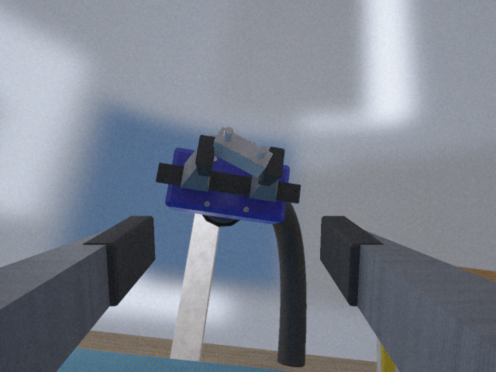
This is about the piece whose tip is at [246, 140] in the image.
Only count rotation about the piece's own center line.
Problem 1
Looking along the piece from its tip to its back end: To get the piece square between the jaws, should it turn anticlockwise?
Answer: yes
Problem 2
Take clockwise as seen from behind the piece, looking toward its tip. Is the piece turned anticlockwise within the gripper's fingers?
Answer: yes
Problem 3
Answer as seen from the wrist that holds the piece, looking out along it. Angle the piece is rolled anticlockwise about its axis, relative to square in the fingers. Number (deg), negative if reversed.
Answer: 19
